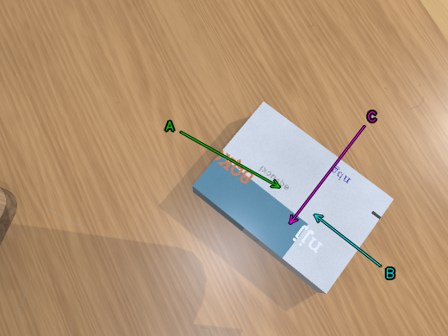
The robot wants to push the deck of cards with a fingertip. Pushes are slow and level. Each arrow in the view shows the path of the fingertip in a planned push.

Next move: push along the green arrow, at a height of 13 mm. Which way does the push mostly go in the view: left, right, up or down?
right

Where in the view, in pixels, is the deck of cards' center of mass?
[290, 195]

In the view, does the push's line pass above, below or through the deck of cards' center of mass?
Through it

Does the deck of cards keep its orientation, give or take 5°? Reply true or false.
true
